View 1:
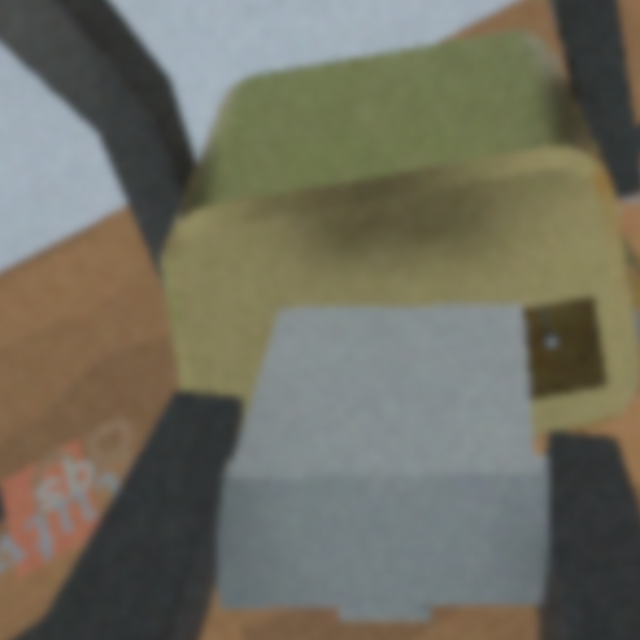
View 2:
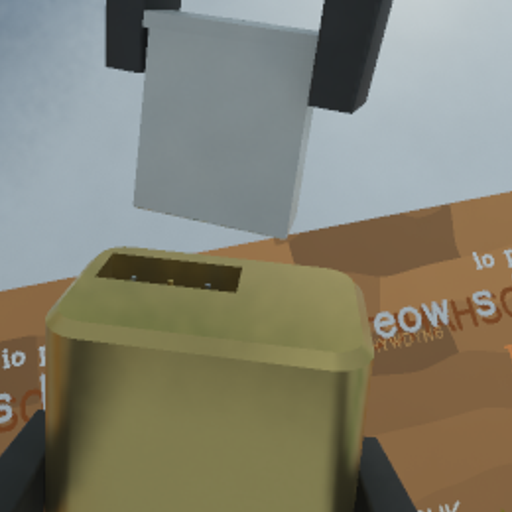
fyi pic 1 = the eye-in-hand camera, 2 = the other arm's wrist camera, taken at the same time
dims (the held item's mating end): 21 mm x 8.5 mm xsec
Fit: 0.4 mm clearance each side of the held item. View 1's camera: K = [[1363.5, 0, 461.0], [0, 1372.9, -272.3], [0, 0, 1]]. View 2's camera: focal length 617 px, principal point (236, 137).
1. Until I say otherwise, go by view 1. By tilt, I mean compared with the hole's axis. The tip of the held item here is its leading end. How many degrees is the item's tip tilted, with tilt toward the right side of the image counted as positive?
3°
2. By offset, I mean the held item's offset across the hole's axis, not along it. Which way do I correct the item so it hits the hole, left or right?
right
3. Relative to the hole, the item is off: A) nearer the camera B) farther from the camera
A
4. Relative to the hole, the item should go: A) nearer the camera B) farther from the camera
B
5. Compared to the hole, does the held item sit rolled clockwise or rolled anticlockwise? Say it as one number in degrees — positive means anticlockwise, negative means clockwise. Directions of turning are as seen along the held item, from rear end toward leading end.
-8
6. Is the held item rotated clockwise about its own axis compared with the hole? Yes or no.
yes
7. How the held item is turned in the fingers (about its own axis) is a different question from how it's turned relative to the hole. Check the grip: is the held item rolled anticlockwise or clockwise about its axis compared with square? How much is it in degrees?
anticlockwise, 7°
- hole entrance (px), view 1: (492, 360)
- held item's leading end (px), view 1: (402, 353)
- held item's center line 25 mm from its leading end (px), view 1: (383, 531)
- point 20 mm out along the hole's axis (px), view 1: (510, 482)
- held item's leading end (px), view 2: (216, 213)
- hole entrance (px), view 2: (171, 271)
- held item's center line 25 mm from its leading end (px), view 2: (239, 30)
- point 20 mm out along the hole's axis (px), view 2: (177, 149)
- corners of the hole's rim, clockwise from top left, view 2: (112, 252), (242, 267), (236, 293), (94, 276)
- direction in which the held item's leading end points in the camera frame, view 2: [-0.12, 0.96, 0.24]
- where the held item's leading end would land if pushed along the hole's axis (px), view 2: (210, 305)
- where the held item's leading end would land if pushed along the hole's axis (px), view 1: (400, 282)
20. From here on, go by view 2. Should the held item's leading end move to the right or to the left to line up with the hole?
left
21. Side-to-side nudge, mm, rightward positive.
-6 mm
